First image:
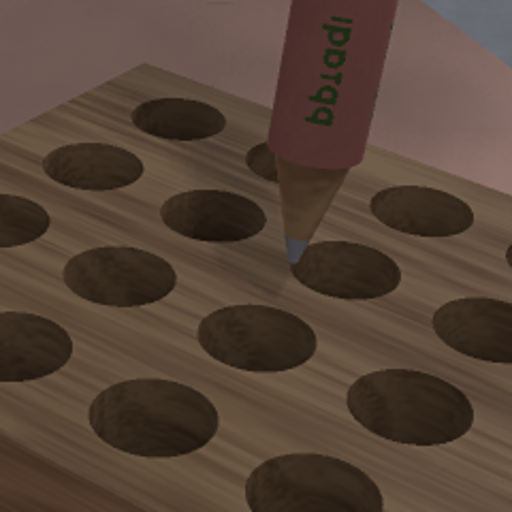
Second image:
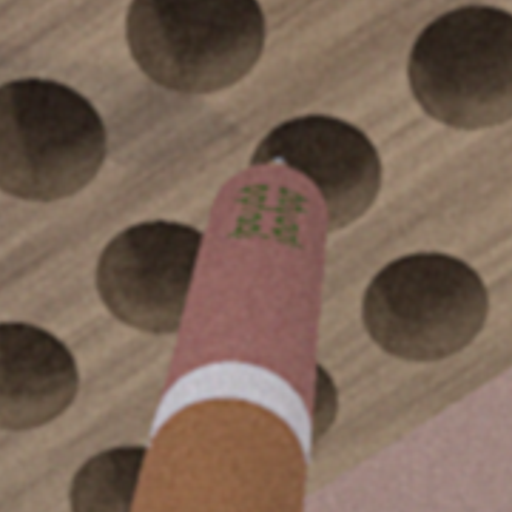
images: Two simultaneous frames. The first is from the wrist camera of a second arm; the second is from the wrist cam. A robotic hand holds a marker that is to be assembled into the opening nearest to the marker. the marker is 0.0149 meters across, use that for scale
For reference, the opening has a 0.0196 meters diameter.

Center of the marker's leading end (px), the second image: (278, 164)
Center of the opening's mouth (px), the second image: (315, 175)
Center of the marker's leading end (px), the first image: (292, 261)
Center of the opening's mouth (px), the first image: (256, 337)
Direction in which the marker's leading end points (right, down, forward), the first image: [-0.10, 0.77, 0.63]
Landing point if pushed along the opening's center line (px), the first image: (284, 315)
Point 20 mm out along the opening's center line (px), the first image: (272, 226)

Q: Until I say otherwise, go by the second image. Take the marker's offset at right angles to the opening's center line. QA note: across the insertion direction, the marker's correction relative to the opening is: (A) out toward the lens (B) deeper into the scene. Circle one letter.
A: B

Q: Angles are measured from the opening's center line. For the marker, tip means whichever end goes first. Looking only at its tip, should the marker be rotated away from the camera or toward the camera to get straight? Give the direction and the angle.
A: Toward the camera, 4°

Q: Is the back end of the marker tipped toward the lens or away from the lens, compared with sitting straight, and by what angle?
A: Toward the lens, 4°
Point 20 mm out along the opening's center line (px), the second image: (318, 242)
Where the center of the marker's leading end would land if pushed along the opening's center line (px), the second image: (279, 132)
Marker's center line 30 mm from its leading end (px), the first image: (330, 73)

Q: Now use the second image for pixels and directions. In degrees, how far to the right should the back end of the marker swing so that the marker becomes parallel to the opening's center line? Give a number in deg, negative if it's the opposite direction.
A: 3

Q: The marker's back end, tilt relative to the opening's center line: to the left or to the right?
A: Left

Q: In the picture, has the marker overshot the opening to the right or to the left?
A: It has overshot to the left.

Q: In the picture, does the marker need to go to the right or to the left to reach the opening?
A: It needs to go to the right.
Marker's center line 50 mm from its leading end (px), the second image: (248, 339)
